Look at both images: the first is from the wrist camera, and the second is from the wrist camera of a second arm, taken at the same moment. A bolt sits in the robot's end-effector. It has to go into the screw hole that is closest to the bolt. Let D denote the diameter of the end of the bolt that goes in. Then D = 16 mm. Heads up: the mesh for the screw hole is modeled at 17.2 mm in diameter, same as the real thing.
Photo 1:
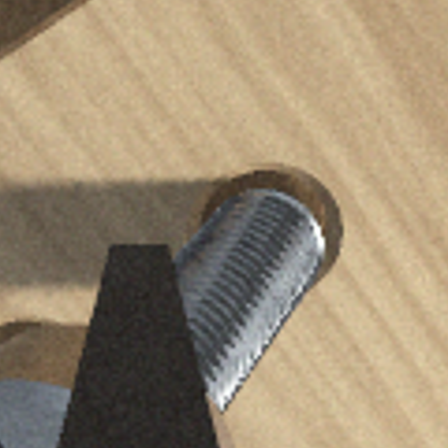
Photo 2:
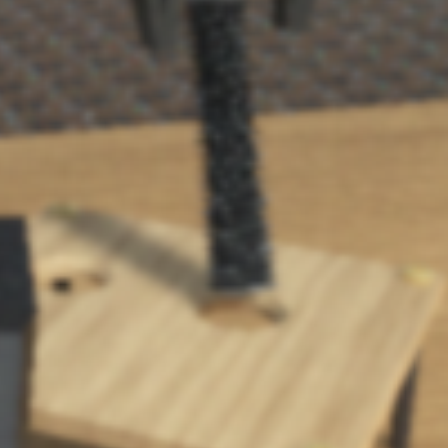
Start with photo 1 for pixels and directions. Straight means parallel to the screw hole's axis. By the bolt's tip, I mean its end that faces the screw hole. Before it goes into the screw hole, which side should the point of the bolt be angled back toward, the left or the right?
It should be angled back toward the left.
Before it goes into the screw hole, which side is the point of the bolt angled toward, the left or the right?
It's angled toward the right.
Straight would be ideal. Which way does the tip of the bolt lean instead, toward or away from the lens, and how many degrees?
Away from the lens, 7°
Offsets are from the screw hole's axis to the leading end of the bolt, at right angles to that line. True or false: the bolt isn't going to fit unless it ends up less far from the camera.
False
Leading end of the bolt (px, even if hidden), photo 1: [267, 243]
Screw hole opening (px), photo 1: [264, 235]
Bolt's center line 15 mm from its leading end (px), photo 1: [235, 284]
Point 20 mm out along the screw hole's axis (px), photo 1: [273, 304]
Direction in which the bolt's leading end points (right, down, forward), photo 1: [0.32, -0.46, 0.83]
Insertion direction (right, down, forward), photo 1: [-0.01, -0.55, 0.84]
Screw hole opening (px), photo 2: [238, 308]
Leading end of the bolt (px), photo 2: [243, 290]
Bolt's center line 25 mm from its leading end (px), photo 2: [231, 175]
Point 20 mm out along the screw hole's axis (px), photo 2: [244, 223]
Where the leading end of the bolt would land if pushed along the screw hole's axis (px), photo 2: [242, 308]
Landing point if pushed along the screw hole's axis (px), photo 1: [265, 229]
